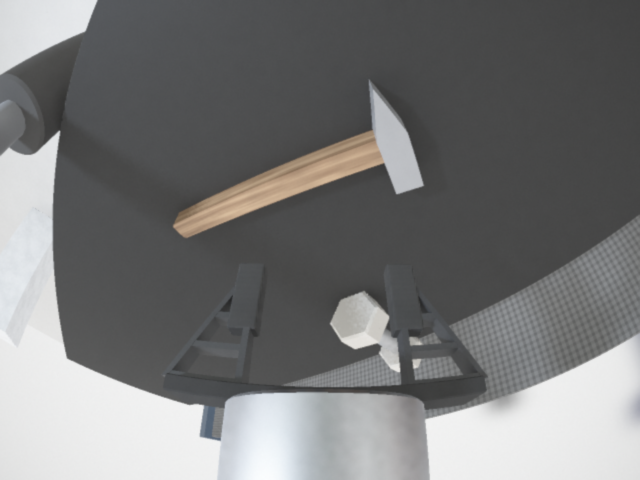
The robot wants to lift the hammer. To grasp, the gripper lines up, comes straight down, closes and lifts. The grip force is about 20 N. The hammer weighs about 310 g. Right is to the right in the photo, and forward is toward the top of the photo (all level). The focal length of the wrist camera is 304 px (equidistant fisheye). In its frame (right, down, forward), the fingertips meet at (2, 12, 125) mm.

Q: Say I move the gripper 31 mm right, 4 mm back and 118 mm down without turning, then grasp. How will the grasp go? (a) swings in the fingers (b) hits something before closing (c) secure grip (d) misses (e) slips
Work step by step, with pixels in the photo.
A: Open fingertips: (336, 138) and (403, 140)
Their height above the table: 12 mm
Way in: a finger hits the hammer at (406, 150).
Answer: b

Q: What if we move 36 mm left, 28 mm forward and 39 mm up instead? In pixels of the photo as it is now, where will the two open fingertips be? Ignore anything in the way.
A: (129, 309) and (283, 321)

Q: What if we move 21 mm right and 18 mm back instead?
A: (316, 292) and (420, 291)

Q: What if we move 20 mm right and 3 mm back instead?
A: (314, 274) and (427, 273)

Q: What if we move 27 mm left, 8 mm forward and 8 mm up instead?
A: (197, 270) and (320, 273)

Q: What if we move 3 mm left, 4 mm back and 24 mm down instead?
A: (268, 233) and (371, 234)

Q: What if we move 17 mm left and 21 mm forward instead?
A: (216, 234) and (347, 235)

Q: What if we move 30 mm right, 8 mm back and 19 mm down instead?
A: (337, 248) and (435, 248)
